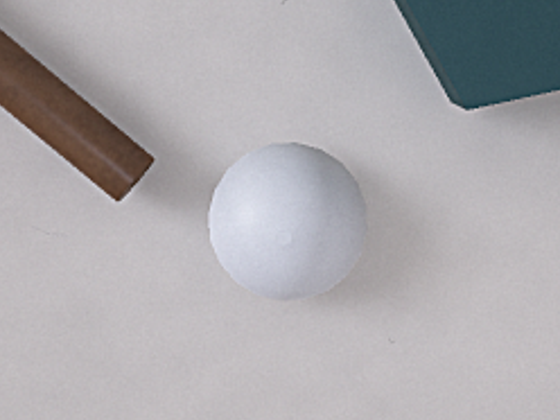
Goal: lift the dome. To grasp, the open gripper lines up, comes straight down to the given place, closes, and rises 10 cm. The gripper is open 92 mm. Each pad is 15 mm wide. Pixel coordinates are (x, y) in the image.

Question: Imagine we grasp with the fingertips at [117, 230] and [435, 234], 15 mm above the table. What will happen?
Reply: It slips out of the fingers as they lift.
